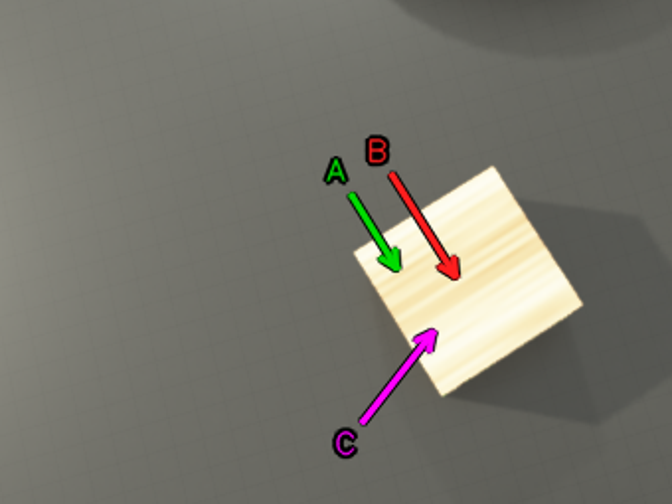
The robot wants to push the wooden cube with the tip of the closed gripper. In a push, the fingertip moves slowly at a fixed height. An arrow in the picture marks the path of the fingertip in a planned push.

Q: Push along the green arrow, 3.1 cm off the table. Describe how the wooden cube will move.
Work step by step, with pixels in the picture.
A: The push goes from (351, 195) to (396, 267).
In the picture, it goes mostly down.
The center of mass is at (466, 286).
The push's line passes left of the center of mass.
Pushing down, left of the center of mass, turns it counterclockwise.
Answer: It slides, and turns counterclockwise by about 15° (seen from above).
